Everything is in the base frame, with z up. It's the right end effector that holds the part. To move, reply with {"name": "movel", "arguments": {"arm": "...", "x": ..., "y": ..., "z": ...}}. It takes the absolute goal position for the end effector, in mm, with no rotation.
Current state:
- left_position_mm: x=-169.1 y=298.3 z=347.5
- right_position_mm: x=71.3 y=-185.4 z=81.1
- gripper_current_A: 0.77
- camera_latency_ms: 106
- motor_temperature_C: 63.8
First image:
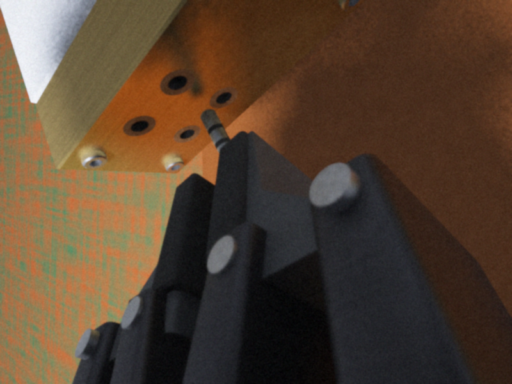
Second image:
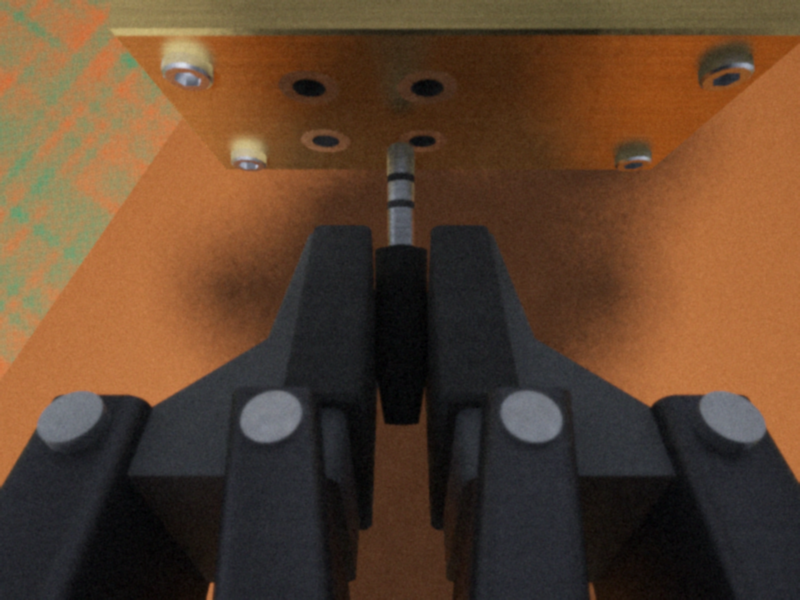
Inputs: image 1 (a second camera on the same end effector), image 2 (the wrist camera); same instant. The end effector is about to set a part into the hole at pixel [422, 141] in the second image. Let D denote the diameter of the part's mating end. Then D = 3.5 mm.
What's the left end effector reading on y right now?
298.3 mm

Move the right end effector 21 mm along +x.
{"name": "movel", "arguments": {"arm": "right", "x": 92.3, "y": -185.4, "z": 81.1}}
